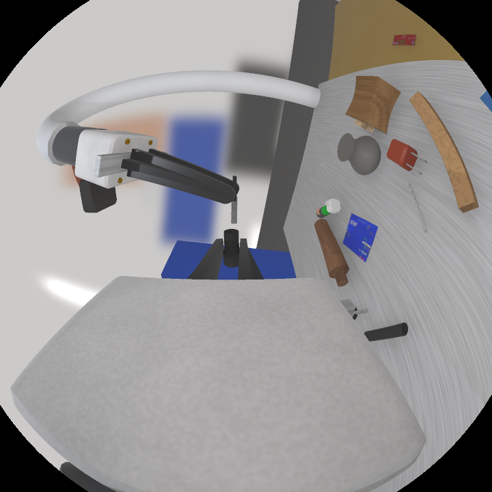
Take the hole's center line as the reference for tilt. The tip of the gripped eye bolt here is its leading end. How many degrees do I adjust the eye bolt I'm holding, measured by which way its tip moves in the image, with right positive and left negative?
2°

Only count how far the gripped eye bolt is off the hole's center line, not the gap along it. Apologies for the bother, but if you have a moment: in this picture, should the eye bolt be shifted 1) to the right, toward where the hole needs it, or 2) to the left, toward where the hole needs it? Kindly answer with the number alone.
2

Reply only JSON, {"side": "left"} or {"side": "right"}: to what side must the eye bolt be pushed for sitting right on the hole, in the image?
{"side": "left"}

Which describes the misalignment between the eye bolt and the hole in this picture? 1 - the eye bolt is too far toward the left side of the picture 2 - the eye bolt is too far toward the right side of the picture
2

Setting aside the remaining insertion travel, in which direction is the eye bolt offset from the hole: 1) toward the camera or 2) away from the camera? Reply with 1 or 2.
2

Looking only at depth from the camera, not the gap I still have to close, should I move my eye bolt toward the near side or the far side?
Toward the near side.

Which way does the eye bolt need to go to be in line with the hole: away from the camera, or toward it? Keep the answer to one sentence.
It needs to go toward the camera.
